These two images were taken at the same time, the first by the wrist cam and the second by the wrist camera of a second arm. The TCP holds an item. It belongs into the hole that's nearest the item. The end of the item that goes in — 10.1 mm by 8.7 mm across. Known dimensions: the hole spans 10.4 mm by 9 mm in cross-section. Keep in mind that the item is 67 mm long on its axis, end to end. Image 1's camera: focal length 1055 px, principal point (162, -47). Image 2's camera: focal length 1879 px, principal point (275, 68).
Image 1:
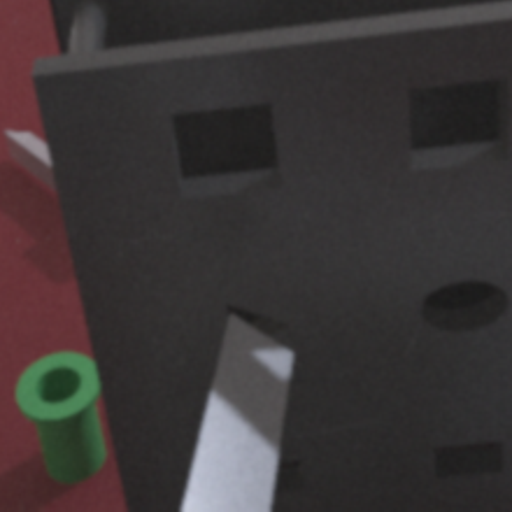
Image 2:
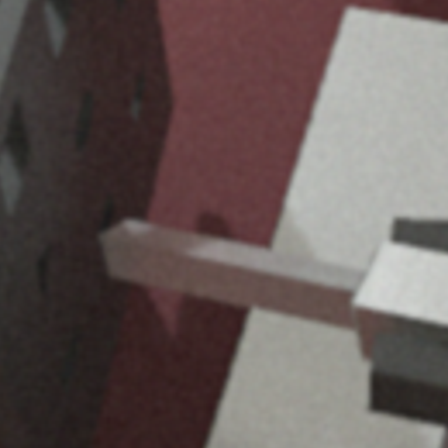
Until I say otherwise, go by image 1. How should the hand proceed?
Swing the item's rear end 11 deg right and 6 deg away from the camera, pivoting on its tip. Twist it 8 deg counterclockwise, as seen from its rear end. Shift the item 9.6 mm away from the camera. Then slide it straight in.
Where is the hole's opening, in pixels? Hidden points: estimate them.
(250, 328)
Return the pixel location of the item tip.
(250, 344)
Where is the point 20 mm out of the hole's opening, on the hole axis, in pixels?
(260, 436)
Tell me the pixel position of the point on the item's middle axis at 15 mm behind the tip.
(234, 423)
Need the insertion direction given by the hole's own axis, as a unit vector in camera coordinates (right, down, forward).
[0.00, -0.41, 0.91]
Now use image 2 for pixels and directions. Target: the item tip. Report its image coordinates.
(109, 243)
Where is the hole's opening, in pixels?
(43, 267)
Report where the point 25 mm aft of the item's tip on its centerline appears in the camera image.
(244, 272)
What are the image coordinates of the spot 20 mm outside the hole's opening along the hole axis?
(155, 279)
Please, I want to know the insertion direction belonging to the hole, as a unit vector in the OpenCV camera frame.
[-0.99, -0.09, 0.14]
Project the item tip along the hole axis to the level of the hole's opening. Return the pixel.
(35, 235)
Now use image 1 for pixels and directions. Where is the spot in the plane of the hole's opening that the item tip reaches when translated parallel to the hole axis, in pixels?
(244, 279)
